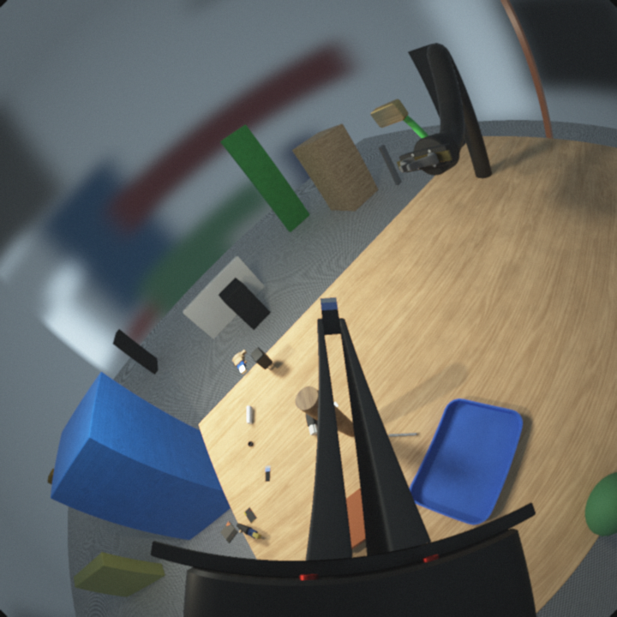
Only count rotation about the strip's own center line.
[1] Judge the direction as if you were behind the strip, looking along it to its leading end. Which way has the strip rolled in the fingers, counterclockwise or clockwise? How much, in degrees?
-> 5° counterclockwise
